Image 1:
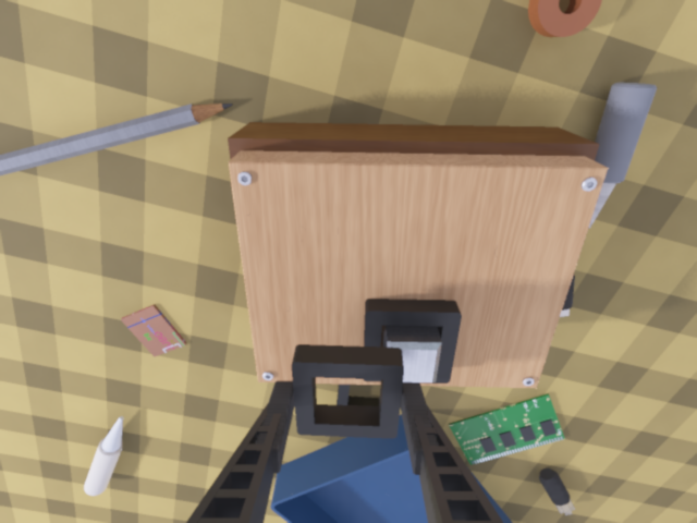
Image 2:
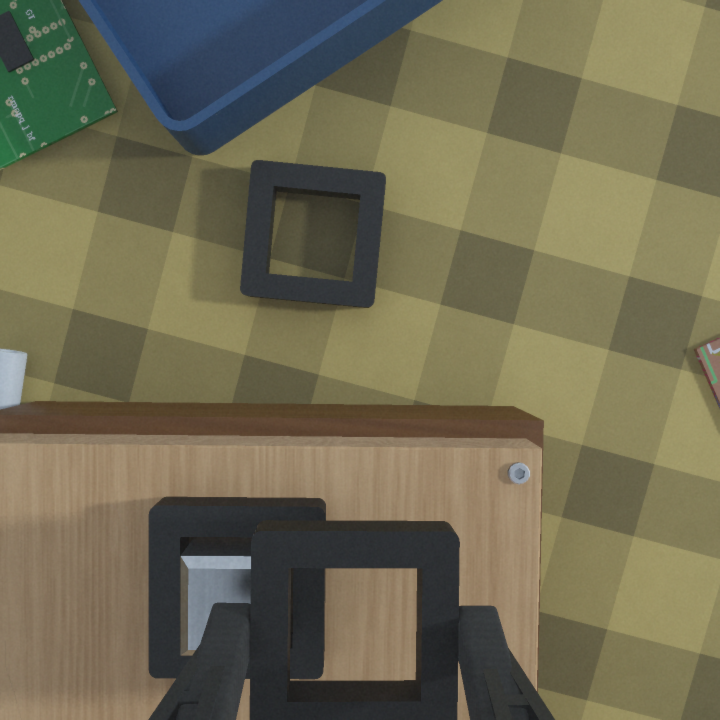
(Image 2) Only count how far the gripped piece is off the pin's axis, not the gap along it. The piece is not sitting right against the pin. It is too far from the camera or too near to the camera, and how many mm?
Too near to the camera, by 6.2 mm.
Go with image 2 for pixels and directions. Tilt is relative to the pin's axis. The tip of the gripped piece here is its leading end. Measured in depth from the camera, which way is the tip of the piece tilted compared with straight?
Away from the camera
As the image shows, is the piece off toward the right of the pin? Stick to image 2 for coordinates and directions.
Yes
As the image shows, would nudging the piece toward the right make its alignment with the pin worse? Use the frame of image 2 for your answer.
Yes
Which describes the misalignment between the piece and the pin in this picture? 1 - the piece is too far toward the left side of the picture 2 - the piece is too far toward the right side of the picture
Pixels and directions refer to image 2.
2
